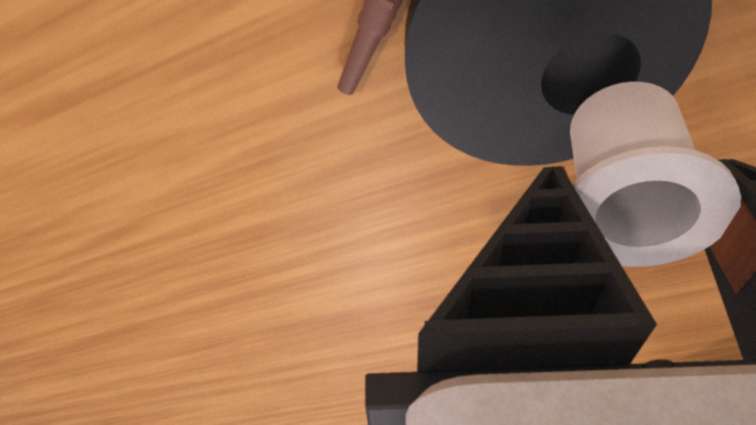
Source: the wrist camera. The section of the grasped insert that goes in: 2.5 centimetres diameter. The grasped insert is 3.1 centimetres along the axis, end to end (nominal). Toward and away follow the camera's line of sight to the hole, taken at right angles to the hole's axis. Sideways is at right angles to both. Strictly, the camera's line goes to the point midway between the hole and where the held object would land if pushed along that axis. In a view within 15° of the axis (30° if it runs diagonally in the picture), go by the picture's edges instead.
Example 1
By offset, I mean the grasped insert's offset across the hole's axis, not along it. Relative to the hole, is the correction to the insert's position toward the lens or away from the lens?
Away from the lens
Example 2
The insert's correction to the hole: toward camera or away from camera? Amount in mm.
Away from camera, 4.5 mm.
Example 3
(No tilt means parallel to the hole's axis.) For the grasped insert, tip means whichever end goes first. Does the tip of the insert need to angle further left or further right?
Further left
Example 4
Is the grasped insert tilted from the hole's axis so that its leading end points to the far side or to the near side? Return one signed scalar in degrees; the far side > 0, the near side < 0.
5
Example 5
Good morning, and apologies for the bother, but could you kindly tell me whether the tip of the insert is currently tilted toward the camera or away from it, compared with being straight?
Away
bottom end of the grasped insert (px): (623, 125)
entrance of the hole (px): (590, 76)
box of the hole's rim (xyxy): [541, 32, 640, 114]
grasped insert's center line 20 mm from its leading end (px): (637, 179)
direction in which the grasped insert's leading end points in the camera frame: [0.16, -0.71, 0.68]
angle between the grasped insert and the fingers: 10°
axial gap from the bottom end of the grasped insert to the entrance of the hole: 29.5 mm
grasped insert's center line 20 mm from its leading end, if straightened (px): (648, 181)
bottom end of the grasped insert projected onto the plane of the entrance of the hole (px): (593, 61)
